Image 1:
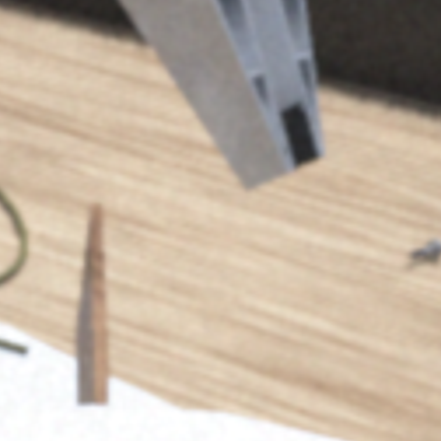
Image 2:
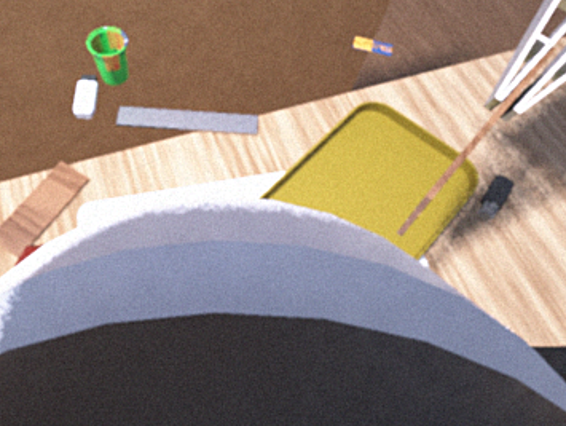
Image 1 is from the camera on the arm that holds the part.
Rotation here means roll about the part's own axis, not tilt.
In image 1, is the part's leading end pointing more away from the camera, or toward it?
away
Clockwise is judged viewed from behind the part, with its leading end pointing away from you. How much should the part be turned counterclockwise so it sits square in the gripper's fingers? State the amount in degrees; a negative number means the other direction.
+7
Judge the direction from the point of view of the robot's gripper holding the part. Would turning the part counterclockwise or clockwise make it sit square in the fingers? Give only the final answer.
counterclockwise
